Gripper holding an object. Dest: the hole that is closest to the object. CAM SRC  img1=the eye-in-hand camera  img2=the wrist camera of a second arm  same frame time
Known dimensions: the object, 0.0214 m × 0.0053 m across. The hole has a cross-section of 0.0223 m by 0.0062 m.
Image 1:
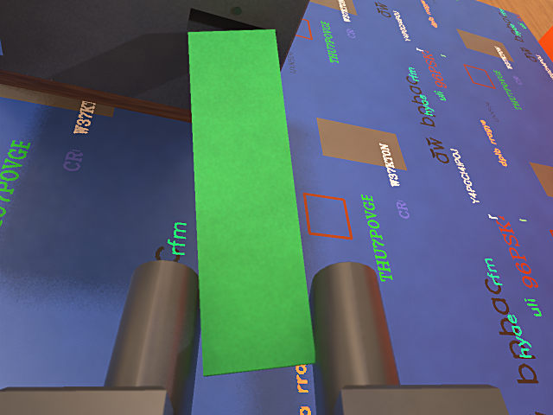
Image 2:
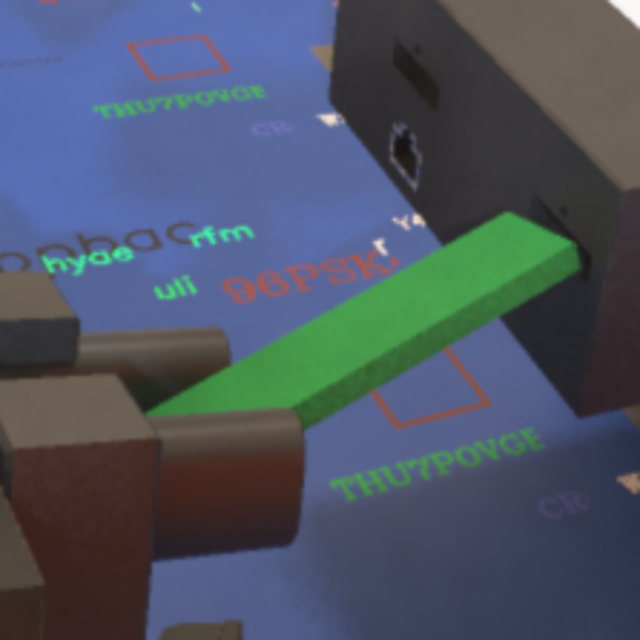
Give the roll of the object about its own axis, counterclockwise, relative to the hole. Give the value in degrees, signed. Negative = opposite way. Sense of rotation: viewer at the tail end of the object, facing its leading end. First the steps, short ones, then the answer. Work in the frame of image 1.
Across its leading end, its midline runs from (189, 38) to (274, 35)
Matched to the hole, that would run from (189, 30) to (271, 43)
So it's rolled about 16° counterclockwise
Final answer: 16

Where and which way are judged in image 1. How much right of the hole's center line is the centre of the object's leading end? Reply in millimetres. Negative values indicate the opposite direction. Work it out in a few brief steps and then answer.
Leading end at (232, 37), hole at (232, 30)
Gap along the axis ≈ 3.3 mm
Pushed straight in, it lands at (232, 30)
Its miss has a component of 0.3 px right
Scale that way ≈ 3.91 px/mm
Offset = 0.3 / 3.91 = 0.1 mm
Final answer: 0.1

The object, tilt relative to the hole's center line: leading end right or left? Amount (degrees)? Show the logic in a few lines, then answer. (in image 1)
Leading end at (232, 37)
50 mm back along its center line: (248, 227)
If it were straight, that would be at (227, 194)
The difference has a component of 22.8 px right
At about 5.01 px/mm, that's 22.8 / 5.01 = 4.6 mm
Its tail end leans asin(4.6 / 50) = 5° that way, so its leading end points left
Final answer: left, 5°

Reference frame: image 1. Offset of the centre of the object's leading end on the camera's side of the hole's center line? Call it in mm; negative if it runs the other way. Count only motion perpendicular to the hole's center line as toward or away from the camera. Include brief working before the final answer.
Image 1: leading end at (232, 37), hole at (232, 30)
Image 2: leading end at (544, 238), hole at (559, 237)
Let g be the gap along the axis, d the offset away from image 1's camera, and s the offset to the right in image 1
s ≈ 0.1 mm
In image 1 it looks 1.5 mm out along the axis: 0.54 g + 0.84 d = 1.5
In image 2 it looks 2.8 mm out along the axis: 0.88 g + 0.21 d - 0.43 s = 2.8
Solving: g = 3.3 mm, d = -0.3 mm
Final answer: 0.3

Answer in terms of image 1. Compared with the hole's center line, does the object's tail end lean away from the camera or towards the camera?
away

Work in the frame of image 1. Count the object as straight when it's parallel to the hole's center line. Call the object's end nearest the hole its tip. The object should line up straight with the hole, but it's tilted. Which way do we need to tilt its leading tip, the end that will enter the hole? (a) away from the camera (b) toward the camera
a
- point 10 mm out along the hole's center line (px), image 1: (231, 54)
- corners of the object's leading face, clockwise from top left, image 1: (188, 31), (274, 28), (273, 42), (190, 45)
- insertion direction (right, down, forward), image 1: [-0.05, -0.80, 0.60]
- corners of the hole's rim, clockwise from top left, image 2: (533, 191), (592, 257), (586, 285), (528, 218)
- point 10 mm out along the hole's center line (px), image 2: (511, 245)
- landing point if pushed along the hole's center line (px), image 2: (559, 235)
